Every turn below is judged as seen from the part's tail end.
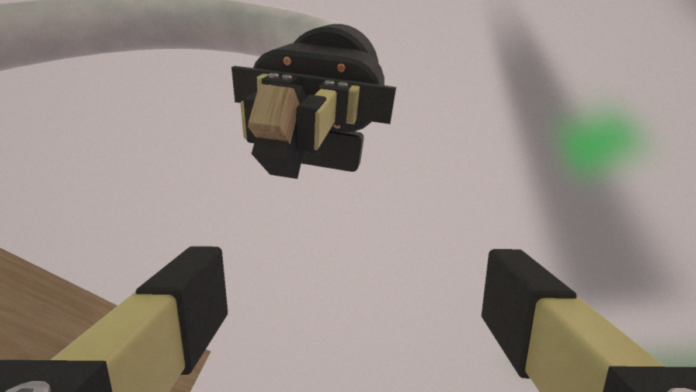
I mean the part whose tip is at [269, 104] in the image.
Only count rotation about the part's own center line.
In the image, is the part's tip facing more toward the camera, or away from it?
Toward
